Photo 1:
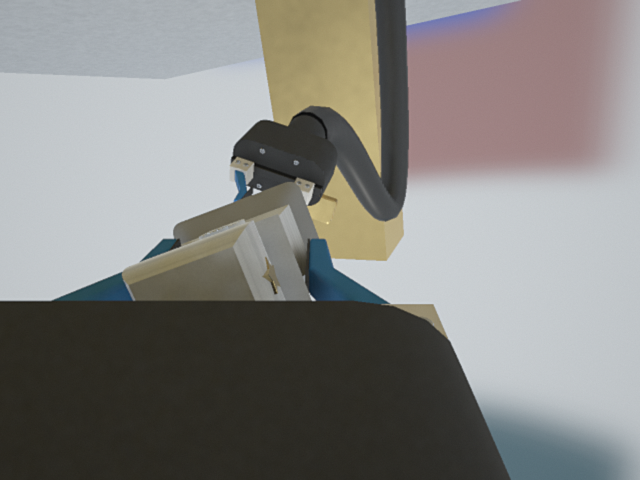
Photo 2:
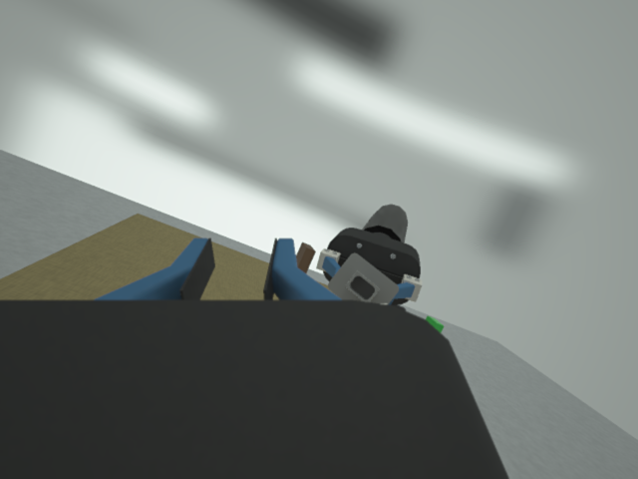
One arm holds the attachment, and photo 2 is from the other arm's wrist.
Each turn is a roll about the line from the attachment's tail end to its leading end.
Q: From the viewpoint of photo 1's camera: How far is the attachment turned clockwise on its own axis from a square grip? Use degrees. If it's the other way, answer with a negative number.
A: -20
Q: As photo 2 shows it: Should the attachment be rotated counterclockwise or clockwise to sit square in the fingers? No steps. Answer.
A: counterclockwise
